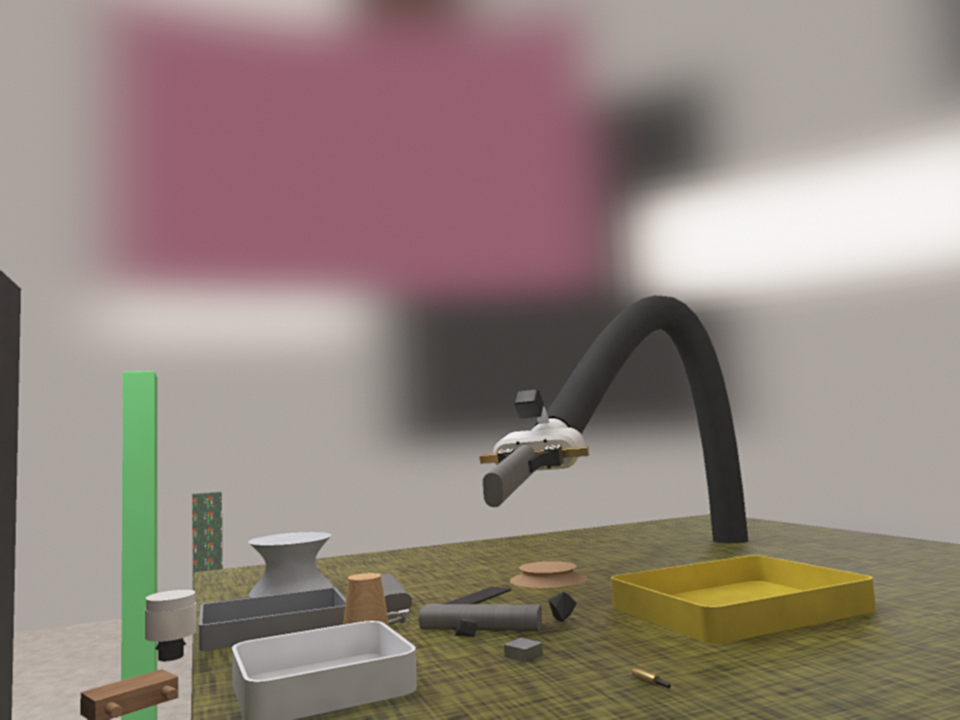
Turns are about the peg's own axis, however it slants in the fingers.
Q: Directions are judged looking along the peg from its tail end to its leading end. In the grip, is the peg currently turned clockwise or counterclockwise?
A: Counterclockwise
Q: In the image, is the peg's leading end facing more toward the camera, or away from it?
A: Toward
